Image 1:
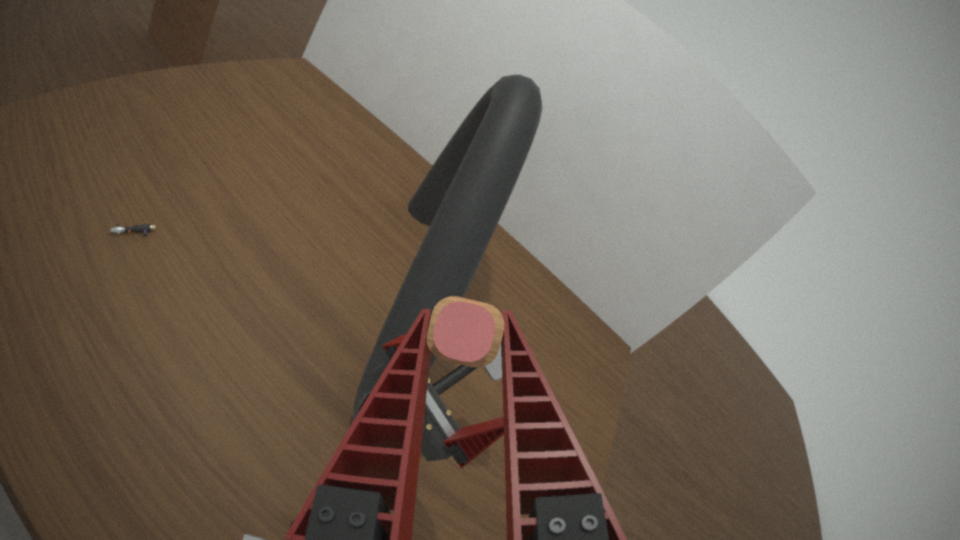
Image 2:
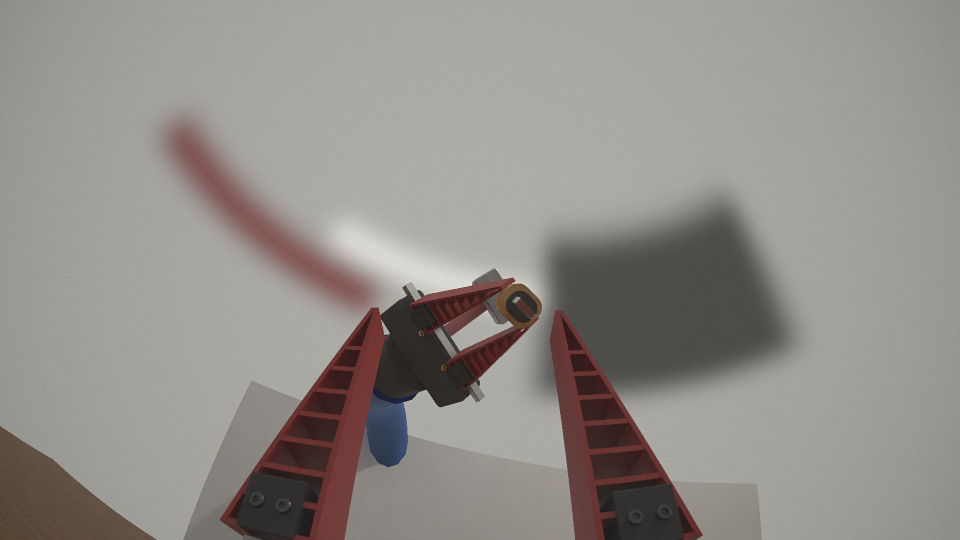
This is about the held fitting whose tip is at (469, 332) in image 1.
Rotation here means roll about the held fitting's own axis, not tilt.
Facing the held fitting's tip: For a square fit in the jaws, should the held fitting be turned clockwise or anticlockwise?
clockwise
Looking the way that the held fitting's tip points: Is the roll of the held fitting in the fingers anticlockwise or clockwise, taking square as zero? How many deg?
12.4° clockwise
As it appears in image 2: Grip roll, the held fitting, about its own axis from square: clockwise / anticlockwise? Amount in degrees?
12.4° anticlockwise
